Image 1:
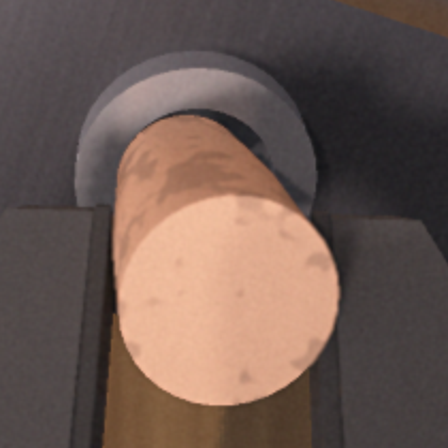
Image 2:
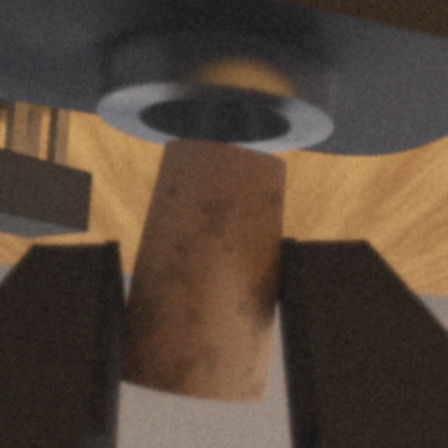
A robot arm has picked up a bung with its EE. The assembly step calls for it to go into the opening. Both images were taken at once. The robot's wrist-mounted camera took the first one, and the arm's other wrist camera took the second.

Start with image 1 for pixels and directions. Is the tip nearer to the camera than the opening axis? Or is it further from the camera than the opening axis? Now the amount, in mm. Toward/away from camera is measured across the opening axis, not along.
2 mm nearer

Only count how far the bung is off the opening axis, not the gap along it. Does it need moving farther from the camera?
Yes.

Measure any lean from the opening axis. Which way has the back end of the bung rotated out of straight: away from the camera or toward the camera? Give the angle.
Toward the camera, 6°

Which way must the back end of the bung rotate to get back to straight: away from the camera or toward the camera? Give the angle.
Away from the camera, 6°

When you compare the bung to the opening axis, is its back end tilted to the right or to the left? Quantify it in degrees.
6° right

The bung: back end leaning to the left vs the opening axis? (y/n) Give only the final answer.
no
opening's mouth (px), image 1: (196, 181)
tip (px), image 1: (183, 179)
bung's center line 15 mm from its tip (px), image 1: (209, 247)
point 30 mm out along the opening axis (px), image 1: (221, 388)
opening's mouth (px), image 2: (215, 123)
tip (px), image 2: (226, 153)
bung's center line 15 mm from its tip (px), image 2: (202, 299)
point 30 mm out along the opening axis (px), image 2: (193, 425)
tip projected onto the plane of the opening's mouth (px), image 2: (228, 128)
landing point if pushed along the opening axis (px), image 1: (182, 167)

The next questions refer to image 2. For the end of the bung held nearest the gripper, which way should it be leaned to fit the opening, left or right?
right
